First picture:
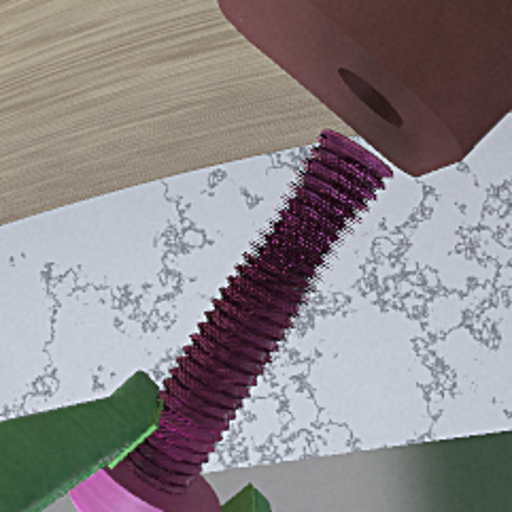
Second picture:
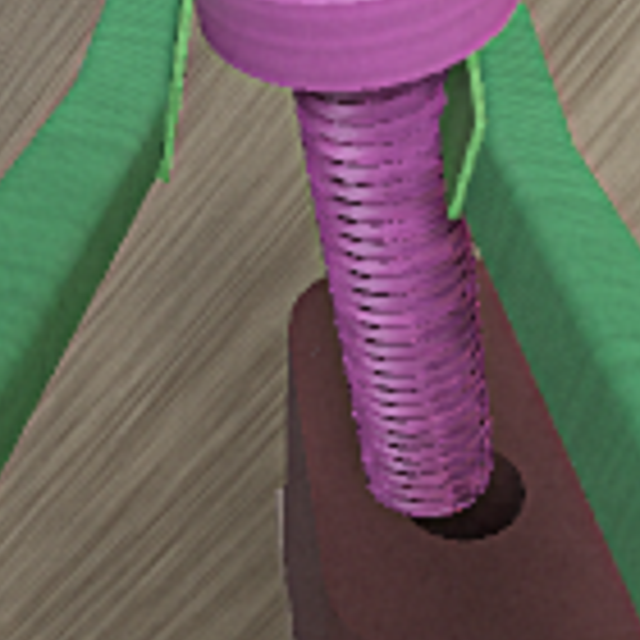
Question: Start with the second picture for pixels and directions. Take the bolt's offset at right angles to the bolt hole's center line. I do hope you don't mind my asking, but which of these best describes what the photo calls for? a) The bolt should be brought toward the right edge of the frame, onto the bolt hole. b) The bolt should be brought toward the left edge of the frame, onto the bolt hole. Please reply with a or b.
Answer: a

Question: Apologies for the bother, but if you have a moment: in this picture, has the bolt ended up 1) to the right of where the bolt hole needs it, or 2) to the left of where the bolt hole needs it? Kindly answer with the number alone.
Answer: 2

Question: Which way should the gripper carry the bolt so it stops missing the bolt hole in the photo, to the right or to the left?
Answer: It should carry it to the right.

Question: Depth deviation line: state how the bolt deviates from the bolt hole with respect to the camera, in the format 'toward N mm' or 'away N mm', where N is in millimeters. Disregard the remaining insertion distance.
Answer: toward 4.6 mm

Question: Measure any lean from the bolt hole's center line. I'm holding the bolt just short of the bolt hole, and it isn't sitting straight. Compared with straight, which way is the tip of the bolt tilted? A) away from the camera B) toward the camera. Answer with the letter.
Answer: A

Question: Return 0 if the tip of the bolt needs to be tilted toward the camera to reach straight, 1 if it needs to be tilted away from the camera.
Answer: 0

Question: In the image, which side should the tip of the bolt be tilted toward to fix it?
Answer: Left

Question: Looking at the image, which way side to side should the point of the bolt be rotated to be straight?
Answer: Left

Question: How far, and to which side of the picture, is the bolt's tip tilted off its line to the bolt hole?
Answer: 9° to the right
